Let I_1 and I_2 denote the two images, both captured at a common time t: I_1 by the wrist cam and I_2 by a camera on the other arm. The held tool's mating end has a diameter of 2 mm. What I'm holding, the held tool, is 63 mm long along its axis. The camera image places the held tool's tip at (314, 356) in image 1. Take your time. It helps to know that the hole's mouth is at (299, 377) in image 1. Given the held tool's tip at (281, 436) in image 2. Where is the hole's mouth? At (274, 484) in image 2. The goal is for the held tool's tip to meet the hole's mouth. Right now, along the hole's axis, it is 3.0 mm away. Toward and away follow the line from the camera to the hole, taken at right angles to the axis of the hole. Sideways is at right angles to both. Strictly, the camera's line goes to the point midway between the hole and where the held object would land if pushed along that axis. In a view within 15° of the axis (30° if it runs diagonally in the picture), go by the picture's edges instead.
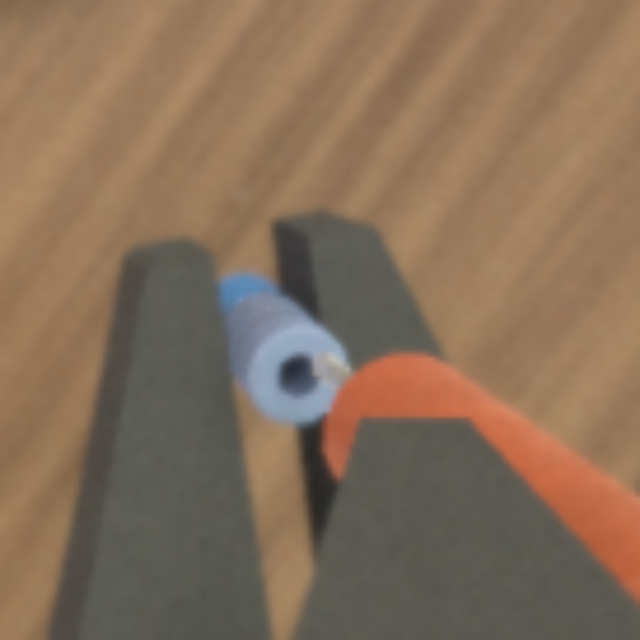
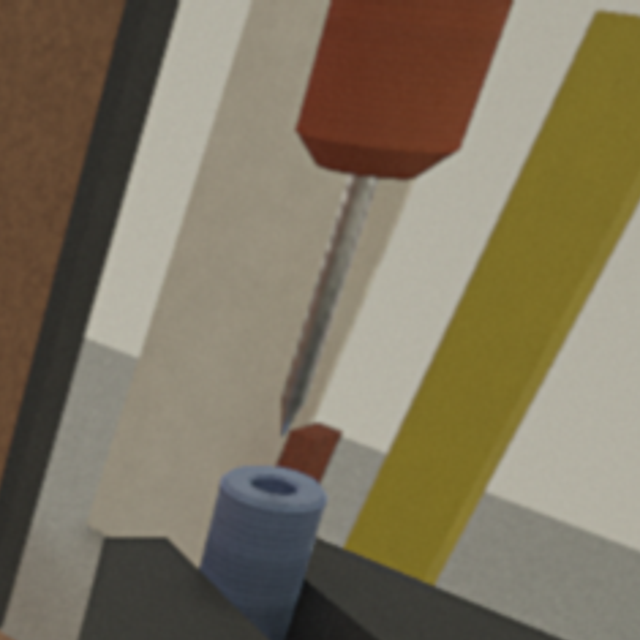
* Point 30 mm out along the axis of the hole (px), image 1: (405, 489)
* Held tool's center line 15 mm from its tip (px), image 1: (371, 405)
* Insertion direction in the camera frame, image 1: [-0.07, -0.37, 0.93]
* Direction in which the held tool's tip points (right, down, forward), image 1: [-0.10, -0.37, 0.92]
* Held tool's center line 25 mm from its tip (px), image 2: (396, 74)
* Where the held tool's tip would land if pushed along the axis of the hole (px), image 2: (272, 471)
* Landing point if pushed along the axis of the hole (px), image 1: (305, 347)

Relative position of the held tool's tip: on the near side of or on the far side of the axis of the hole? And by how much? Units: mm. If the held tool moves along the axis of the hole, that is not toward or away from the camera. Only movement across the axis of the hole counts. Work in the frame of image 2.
Far side, 2 mm

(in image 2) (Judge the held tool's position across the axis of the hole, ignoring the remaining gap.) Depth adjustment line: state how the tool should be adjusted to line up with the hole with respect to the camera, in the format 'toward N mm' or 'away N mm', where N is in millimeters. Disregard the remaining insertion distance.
toward 2 mm

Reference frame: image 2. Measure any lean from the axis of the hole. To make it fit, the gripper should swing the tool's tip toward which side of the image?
Right

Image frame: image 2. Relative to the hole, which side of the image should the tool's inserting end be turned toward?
Right
